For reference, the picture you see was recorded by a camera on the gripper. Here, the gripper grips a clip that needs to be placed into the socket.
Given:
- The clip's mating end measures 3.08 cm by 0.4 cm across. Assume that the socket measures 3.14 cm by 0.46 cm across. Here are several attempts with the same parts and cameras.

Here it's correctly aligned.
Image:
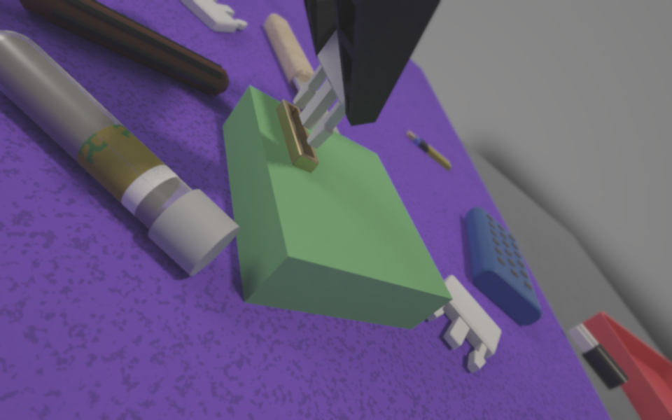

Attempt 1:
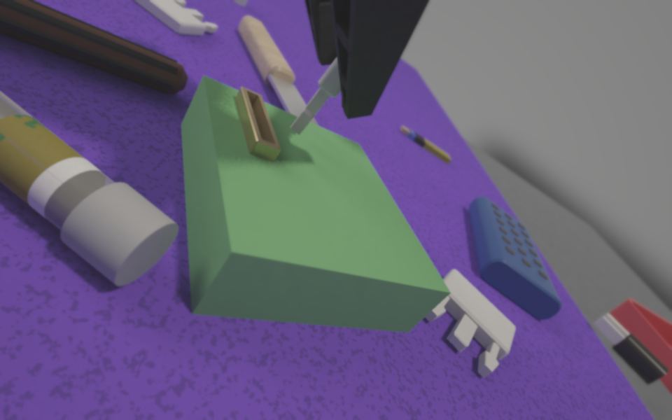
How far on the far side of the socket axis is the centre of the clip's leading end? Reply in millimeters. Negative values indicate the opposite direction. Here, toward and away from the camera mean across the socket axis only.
16.0
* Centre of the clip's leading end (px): [303, 119]

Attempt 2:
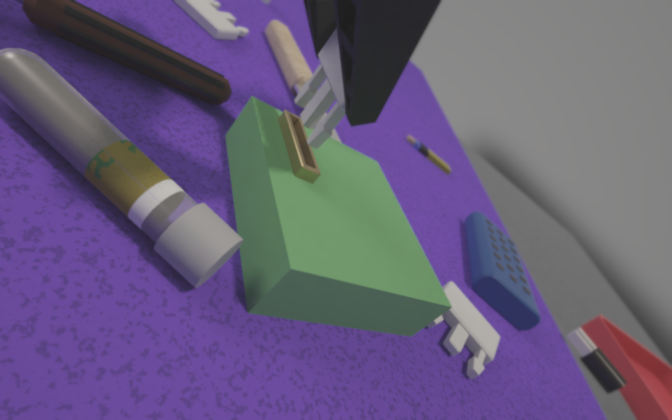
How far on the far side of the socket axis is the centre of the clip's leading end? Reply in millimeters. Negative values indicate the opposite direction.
0.6
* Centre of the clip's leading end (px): [305, 123]

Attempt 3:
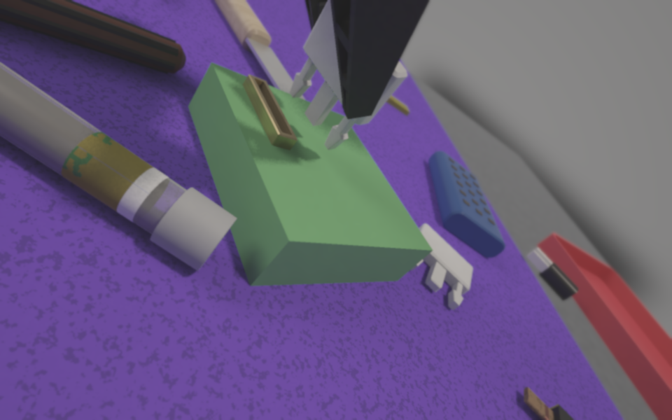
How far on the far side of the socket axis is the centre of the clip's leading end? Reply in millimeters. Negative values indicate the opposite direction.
3.4
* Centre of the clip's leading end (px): [312, 119]

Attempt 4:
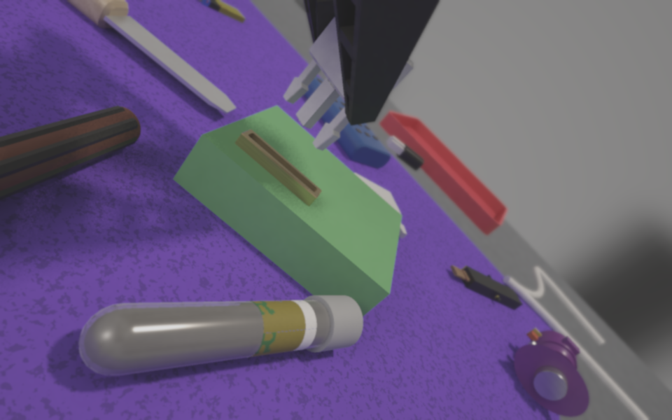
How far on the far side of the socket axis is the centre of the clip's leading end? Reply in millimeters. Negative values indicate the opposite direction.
3.2
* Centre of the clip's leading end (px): [302, 122]

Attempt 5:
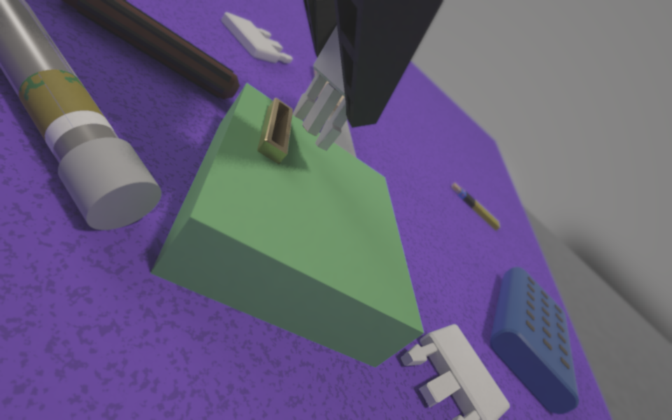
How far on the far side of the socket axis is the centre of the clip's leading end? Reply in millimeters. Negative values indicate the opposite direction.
2.2
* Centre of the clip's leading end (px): [308, 131]

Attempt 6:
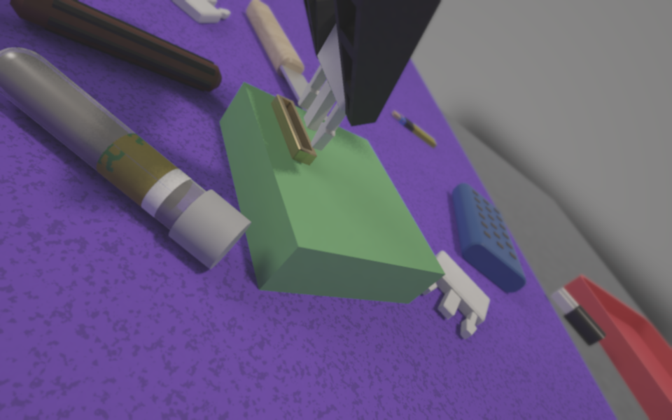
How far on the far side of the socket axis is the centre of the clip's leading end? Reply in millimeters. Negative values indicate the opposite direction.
-5.9
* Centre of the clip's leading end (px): [309, 125]

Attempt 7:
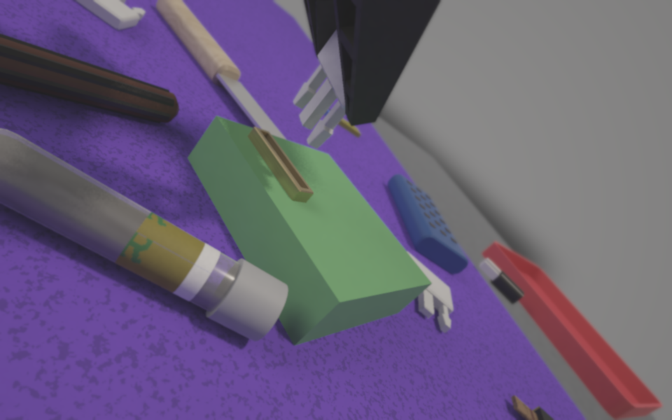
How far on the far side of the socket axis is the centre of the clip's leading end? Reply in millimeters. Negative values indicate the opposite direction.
1.7
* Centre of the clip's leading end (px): [304, 123]
